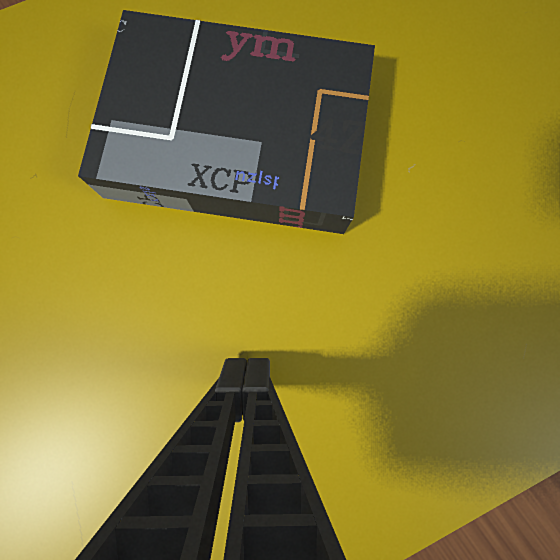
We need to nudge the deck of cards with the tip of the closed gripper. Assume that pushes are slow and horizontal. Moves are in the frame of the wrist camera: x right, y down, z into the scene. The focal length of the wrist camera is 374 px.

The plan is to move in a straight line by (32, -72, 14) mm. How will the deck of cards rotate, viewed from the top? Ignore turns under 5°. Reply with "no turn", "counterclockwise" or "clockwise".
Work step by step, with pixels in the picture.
The push goes from (247, 372) to (333, 174).
In the picture, it goes mostly up.
The center of mass is at (235, 123). Projected to the push's height, it's at (236, 132).
The push's line passes right of the center of mass.
Pushing up, right of the center of mass, turns it counterclockwise.
Answer: counterclockwise

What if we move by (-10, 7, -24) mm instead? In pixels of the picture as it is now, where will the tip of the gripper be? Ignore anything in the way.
(203, 419)
